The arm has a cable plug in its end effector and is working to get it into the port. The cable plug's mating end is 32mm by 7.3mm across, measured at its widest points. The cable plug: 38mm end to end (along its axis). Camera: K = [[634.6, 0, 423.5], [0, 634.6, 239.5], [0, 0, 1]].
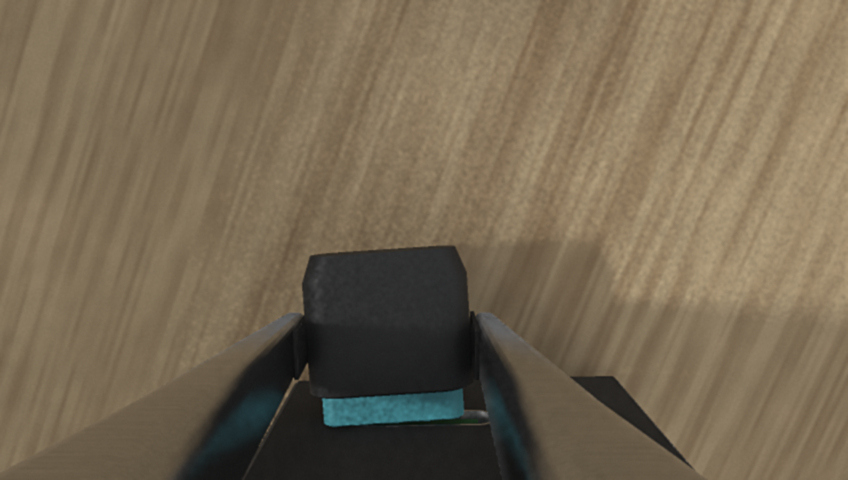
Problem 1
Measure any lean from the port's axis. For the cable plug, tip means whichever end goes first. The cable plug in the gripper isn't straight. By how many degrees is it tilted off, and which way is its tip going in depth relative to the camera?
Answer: 5°, tip toward the camera
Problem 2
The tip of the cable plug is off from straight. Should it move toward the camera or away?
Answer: away
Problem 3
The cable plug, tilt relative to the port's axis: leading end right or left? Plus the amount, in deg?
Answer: 3° right
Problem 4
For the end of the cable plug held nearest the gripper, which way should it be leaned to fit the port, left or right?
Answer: right
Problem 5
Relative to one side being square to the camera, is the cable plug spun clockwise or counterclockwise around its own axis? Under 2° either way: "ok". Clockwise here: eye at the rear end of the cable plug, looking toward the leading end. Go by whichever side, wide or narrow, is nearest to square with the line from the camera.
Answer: Clockwise
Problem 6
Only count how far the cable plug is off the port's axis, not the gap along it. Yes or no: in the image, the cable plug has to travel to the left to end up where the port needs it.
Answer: No
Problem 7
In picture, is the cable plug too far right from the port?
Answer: No
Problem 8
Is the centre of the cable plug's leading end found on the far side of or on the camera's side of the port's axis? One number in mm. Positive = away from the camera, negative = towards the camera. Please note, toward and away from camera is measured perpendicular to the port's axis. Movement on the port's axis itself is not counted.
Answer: -1.9
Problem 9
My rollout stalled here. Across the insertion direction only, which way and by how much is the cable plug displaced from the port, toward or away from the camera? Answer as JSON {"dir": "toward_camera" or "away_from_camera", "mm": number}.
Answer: {"dir": "toward_camera", "mm": 1.9}
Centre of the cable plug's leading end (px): (394, 417)
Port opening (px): (422, 418)
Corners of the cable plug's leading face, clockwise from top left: (327, 416), (462, 408), (464, 418), (322, 427)
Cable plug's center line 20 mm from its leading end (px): (388, 331)
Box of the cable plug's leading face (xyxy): [322, 408, 464, 427]
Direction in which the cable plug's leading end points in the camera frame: [0.07, 1.00, 0.05]
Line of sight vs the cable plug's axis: 72°
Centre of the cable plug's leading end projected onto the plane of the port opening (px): (394, 422)
